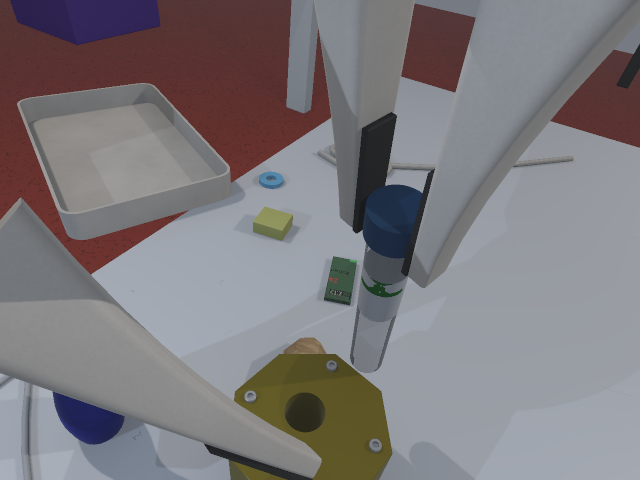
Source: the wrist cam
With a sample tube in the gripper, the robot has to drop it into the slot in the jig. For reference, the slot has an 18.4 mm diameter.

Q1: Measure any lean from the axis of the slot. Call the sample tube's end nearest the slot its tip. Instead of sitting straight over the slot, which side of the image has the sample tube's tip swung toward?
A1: Right

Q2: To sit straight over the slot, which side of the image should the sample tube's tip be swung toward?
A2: Left

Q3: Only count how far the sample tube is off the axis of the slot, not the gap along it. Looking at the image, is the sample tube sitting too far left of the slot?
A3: No

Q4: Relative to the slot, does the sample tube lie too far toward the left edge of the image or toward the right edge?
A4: It lies too far toward the right edge.

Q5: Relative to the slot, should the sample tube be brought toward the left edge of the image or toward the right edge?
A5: It should be brought toward the left edge.

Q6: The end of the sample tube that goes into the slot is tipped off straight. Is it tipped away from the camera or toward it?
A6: away

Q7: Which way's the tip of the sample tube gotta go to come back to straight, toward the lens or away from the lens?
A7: Toward

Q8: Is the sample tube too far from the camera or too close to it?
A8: Too far from the camera, by 34.6 mm.
